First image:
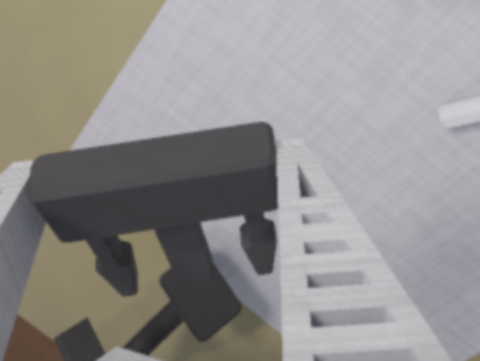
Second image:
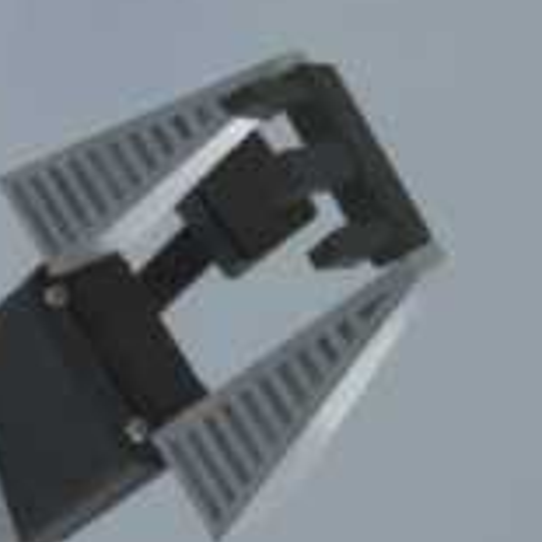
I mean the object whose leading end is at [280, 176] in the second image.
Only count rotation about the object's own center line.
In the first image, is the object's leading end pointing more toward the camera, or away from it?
away
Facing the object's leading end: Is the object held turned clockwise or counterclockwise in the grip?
clockwise
